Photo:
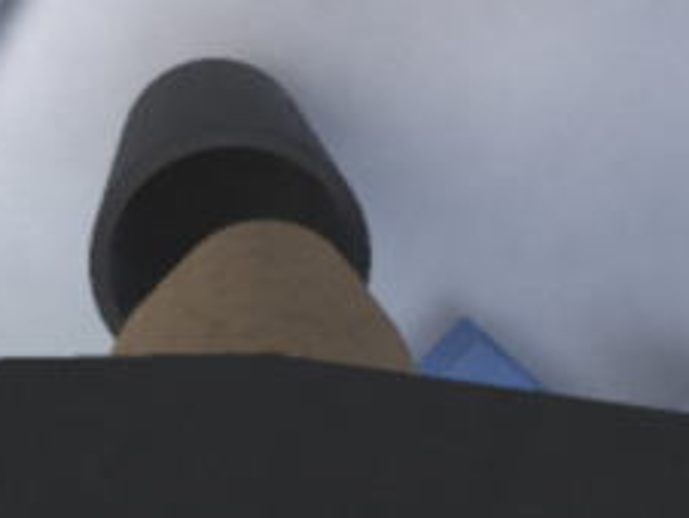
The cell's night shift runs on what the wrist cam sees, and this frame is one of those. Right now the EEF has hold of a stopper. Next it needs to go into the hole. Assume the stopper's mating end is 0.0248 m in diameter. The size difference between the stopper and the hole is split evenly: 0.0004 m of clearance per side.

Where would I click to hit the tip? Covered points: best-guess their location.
x=265, y=313
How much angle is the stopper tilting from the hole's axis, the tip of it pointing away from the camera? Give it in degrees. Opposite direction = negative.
1
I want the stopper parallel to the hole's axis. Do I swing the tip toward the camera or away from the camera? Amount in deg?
Toward, 1°
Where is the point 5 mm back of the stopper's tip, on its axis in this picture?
x=264, y=333
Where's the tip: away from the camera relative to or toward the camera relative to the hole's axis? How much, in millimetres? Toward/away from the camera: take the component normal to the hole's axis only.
Away, 2.9 mm
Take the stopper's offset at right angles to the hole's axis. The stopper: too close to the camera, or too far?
Too far
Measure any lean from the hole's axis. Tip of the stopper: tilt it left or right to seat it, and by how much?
Left by 6°
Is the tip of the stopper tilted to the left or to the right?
The tip is tilted to the right.
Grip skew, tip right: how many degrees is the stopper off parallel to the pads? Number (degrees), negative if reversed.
0
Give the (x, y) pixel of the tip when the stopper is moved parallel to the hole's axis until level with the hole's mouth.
x=260, y=287
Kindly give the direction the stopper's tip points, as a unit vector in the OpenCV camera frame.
[0.04, -0.23, 0.97]
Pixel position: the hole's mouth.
x=231, y=265
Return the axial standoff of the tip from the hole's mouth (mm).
7.1 mm
